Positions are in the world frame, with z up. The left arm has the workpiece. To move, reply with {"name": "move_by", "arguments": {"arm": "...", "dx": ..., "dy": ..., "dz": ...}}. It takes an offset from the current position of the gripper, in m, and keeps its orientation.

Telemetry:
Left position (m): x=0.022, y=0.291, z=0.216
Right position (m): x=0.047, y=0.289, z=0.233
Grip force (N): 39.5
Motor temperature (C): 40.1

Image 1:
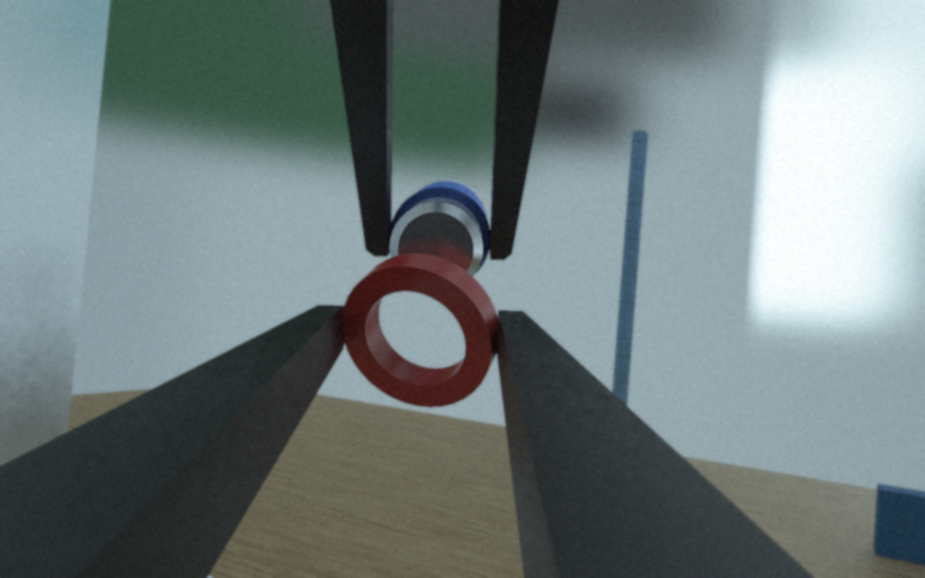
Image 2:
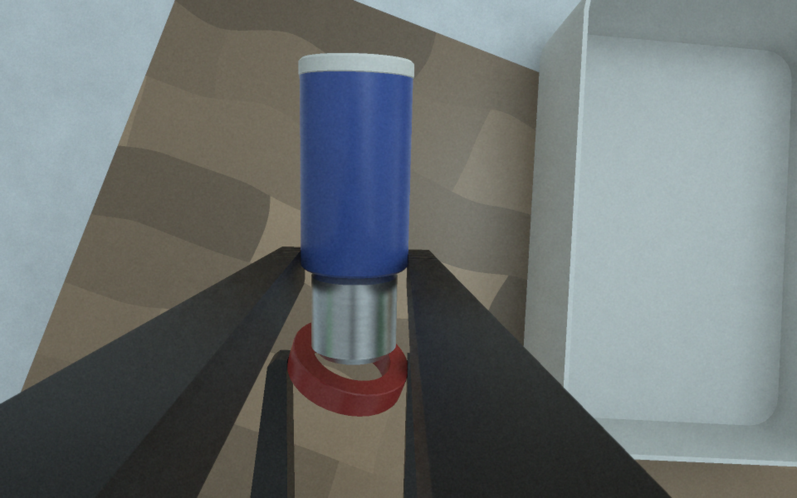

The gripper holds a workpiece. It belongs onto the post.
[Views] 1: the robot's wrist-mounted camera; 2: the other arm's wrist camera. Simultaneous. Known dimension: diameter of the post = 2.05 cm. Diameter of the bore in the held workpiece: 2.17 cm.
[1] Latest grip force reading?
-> 39.5 N
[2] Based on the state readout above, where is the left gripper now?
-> x=0.022, y=0.291, z=0.216
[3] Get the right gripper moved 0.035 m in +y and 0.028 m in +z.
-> {"name": "move_by", "arguments": {"arm": "right", "dx": 0.000, "dy": 0.035, "dz": 0.028}}
